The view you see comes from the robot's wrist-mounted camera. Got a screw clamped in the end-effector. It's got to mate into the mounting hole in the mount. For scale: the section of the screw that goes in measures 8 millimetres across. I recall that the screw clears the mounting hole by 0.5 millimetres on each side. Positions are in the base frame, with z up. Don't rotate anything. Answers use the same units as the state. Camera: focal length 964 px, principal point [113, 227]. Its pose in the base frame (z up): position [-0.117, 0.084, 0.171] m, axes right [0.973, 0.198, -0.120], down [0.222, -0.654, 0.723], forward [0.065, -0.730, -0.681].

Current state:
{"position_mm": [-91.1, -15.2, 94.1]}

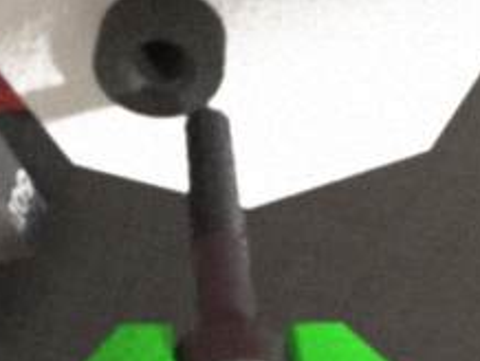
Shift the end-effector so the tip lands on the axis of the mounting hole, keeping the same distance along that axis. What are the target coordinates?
[-100.5, -12.2, 94.1]

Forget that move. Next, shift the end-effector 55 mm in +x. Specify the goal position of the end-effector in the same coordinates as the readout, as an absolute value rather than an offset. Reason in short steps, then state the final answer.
Now at [-91.1, -15.2, 94.1]
Move by [55.0, 0.0, 0.0]
x: -91.1 + 55.0 = -36.1
y: -15.2 + 0.0 = -15.2
z: 94.1 + 0.0 = 94.1
So: [-36.1, -15.2, 94.1]
